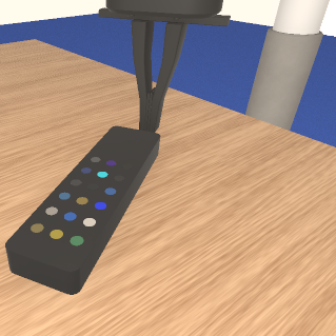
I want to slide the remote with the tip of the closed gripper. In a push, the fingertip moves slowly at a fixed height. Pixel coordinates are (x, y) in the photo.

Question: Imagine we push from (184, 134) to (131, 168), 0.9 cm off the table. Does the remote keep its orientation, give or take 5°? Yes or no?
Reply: No
